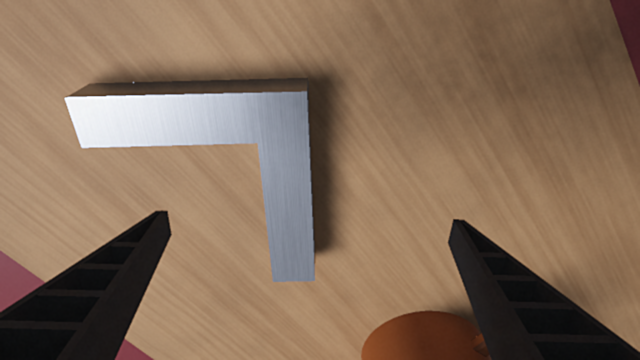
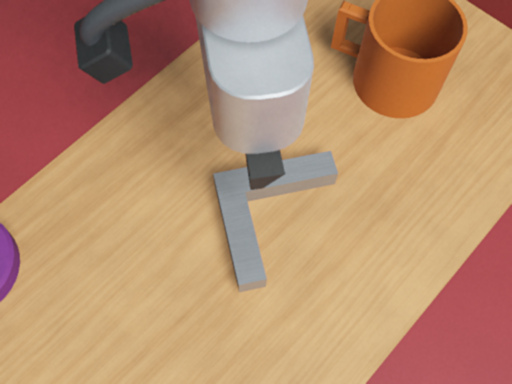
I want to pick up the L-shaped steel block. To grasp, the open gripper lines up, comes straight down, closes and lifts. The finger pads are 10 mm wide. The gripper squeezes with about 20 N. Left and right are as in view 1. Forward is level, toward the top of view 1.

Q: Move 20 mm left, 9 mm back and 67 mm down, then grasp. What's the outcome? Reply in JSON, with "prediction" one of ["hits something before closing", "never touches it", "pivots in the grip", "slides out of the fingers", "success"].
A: {"prediction": "success"}

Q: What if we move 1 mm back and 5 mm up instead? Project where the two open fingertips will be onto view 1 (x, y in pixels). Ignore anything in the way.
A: (165, 234) and (453, 243)

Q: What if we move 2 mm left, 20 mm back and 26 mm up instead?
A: (146, 326) and (456, 333)
